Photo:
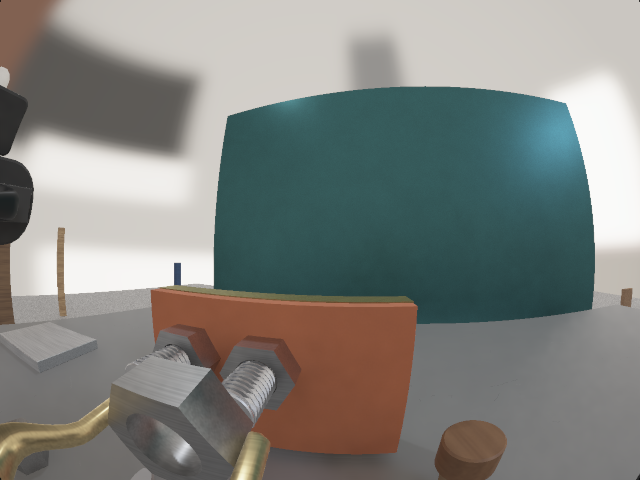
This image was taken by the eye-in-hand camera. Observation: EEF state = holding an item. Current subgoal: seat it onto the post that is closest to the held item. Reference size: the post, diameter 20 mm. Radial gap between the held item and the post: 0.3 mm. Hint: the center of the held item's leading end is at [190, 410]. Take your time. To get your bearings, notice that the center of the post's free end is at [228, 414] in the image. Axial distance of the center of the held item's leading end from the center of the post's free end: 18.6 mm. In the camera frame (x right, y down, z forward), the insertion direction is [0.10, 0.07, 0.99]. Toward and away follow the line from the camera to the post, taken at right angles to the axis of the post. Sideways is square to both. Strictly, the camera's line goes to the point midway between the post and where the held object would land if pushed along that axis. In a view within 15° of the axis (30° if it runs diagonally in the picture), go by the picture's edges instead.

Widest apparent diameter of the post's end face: 51 px
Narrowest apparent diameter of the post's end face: 33 px
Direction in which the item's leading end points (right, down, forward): [0.01, -0.01, 1.00]
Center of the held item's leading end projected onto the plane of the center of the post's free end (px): [219, 383]
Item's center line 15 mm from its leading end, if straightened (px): [159, 438]

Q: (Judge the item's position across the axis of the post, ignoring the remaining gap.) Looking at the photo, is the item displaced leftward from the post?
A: Yes

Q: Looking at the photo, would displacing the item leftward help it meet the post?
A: No

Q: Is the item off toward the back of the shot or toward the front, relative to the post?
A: Toward the front

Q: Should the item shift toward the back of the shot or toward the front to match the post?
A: Toward the back

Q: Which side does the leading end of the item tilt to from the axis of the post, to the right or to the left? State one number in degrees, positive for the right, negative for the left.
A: -7

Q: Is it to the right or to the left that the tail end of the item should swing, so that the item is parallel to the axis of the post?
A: Left
